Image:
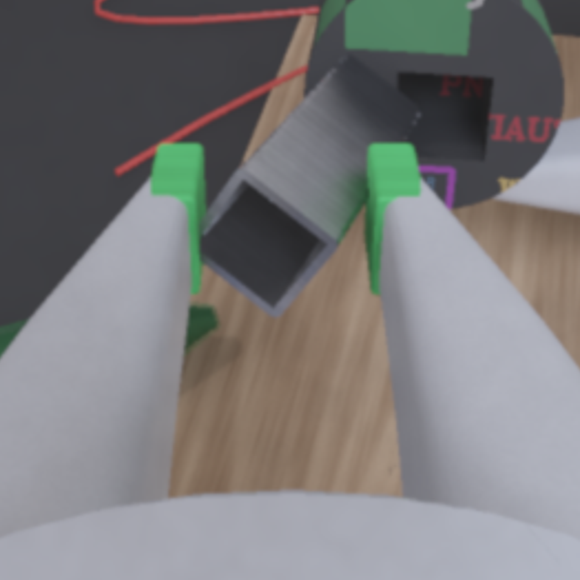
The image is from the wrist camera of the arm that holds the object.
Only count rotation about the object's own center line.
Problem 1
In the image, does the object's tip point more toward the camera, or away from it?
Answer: Away
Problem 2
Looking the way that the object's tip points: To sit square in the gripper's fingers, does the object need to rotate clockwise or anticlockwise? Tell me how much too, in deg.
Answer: Anticlockwise, 33°
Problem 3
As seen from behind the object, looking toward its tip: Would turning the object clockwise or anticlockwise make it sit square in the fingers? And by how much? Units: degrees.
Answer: Anticlockwise, 33°
